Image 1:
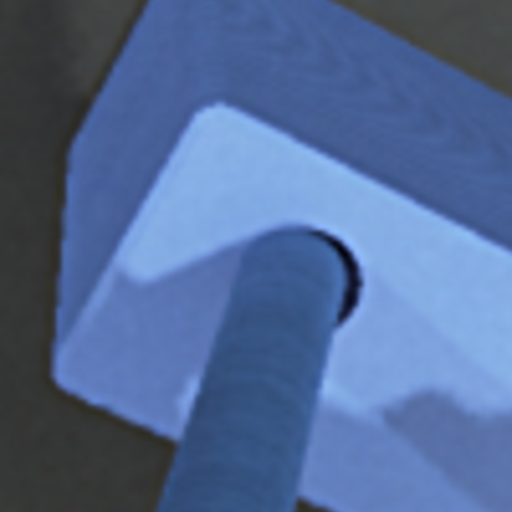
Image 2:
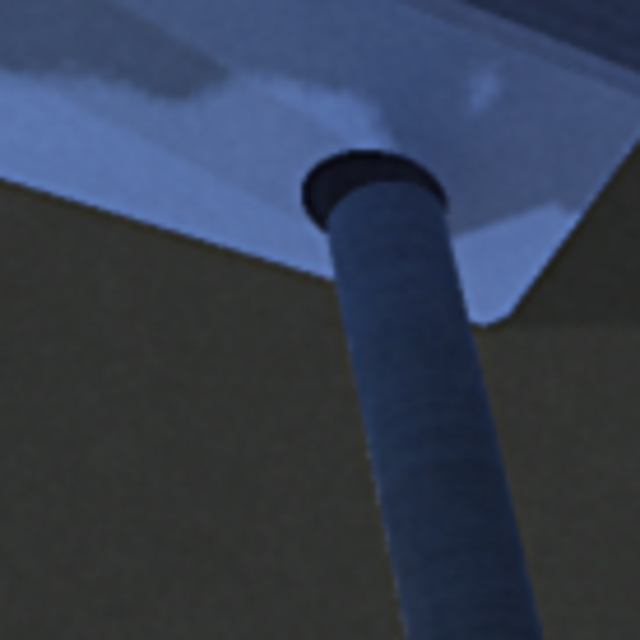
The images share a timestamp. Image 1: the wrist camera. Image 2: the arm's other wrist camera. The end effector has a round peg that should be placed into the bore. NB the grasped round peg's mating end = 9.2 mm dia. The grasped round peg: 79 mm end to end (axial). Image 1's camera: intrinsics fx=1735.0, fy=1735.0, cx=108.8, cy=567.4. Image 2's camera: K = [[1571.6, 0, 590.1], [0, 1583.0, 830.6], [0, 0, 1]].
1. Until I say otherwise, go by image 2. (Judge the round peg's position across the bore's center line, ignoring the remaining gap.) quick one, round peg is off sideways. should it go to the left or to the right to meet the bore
to the left
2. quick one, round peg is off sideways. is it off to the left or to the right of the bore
to the right
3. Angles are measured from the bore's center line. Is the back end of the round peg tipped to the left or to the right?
right
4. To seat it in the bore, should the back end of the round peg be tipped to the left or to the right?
left
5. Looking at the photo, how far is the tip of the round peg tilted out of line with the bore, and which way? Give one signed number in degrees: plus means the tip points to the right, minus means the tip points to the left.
-11°
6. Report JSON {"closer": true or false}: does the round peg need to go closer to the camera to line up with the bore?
{"closer": true}
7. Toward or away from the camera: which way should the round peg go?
Toward the camera
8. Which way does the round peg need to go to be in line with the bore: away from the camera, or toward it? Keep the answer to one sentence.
It needs to go toward the camera.
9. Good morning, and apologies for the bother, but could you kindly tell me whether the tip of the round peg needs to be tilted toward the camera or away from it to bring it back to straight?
Toward
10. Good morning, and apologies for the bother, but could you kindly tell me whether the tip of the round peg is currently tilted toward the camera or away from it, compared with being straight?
Away
